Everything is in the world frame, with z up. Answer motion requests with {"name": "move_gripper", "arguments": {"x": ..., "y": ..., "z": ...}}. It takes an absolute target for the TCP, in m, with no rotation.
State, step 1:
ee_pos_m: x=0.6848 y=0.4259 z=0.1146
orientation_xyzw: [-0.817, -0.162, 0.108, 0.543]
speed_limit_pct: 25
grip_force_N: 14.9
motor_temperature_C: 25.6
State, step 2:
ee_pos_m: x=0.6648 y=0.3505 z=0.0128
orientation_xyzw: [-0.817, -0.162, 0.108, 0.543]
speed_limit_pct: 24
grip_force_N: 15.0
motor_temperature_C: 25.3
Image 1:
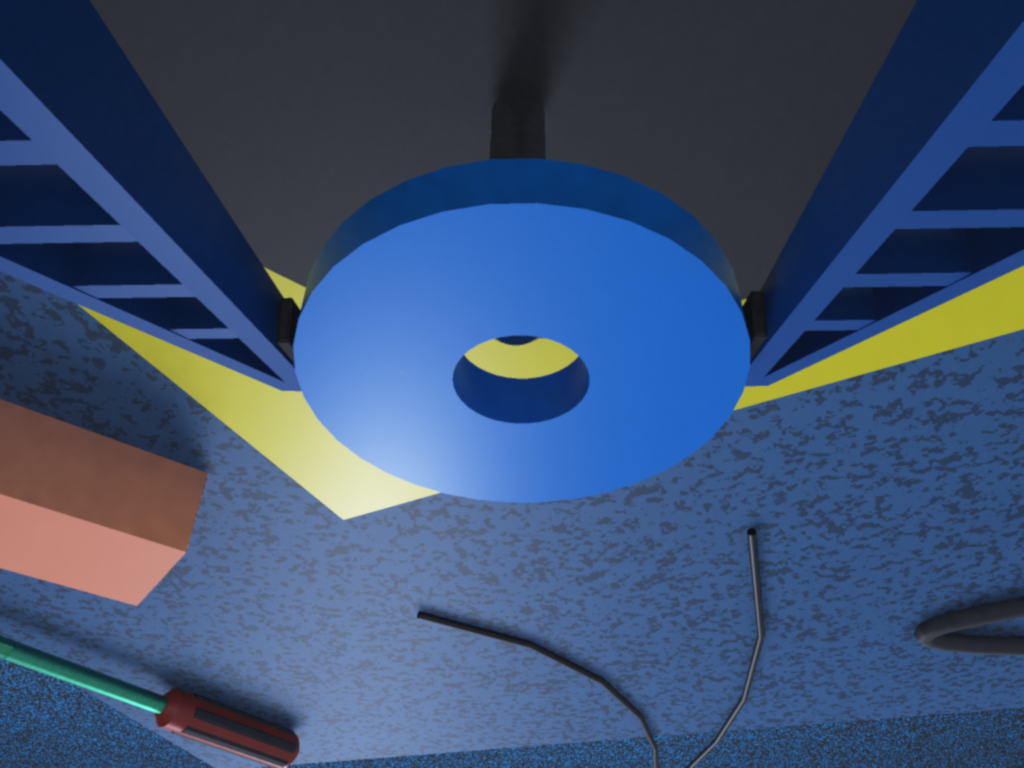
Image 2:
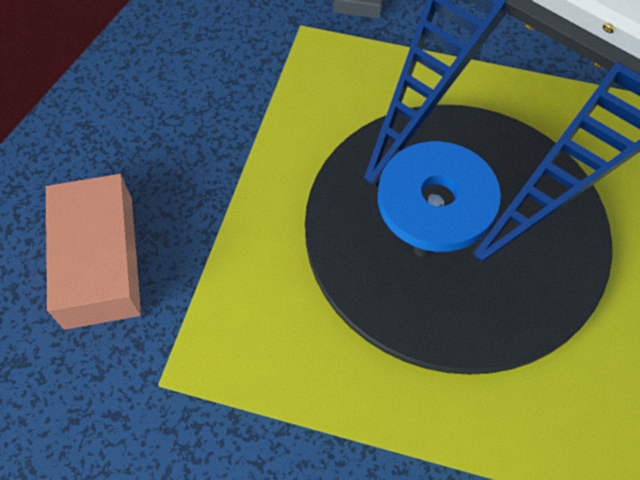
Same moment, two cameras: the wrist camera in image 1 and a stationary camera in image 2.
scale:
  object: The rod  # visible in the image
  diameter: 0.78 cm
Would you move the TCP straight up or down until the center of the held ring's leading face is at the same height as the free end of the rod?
{"name": "move_gripper", "arguments": {"x": 0.6648, "y": 0.3505, "z": 0.0115}}
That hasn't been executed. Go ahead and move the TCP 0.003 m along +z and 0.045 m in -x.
{"name": "move_gripper", "arguments": {"x": 0.6198, "y": 0.3505, "z": 0.0158}}
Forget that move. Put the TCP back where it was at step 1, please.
{"name": "move_gripper", "arguments": {"x": 0.6848, "y": 0.4259, "z": 0.1146}}
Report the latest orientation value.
[-0.817, -0.162, 0.108, 0.543]
